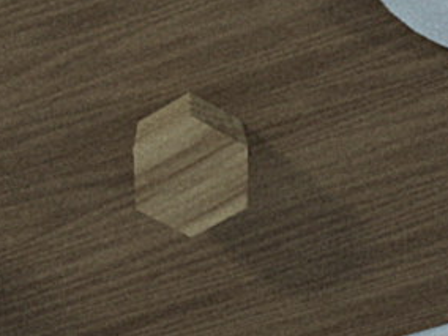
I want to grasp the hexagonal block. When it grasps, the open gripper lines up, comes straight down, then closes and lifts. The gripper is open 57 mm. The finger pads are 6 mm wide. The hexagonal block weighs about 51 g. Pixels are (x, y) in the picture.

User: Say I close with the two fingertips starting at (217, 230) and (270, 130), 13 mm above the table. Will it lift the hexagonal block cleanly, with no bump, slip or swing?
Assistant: No.
